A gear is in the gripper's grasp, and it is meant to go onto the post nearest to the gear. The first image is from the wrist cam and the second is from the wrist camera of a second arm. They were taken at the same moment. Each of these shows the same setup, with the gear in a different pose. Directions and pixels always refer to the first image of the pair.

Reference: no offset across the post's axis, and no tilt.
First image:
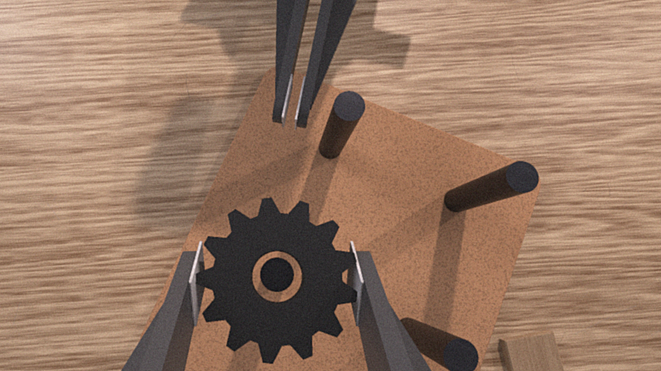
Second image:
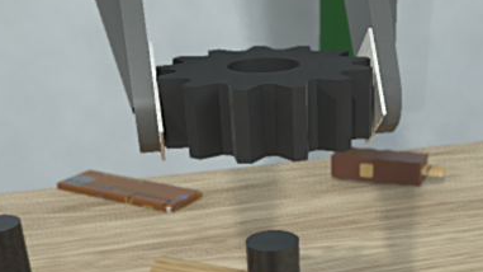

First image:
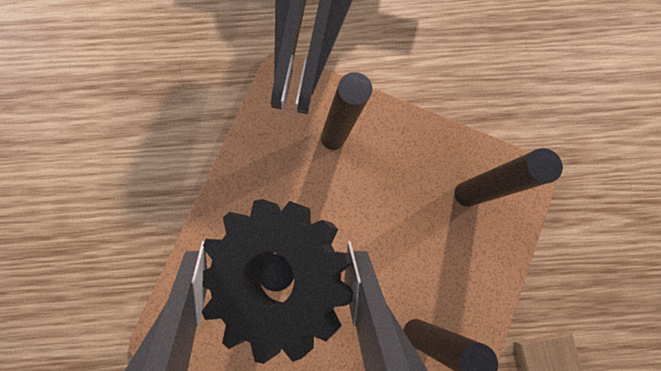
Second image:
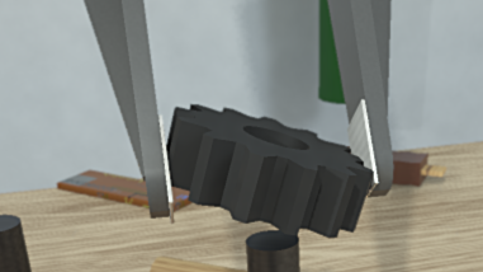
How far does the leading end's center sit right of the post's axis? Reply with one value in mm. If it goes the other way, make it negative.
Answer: 2.1
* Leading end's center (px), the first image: (282,276)
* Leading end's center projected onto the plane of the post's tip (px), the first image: (282,275)
